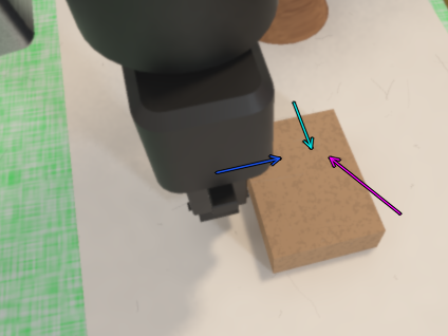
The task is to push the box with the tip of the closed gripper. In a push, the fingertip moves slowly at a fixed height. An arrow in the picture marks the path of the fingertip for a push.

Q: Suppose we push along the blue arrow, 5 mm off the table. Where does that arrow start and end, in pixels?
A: From (216, 172) to (279, 158)

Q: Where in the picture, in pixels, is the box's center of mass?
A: (304, 187)

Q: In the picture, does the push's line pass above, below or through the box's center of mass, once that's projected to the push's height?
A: Above it

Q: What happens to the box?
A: It slides, and turns clockwise by about 30° (seen from above).
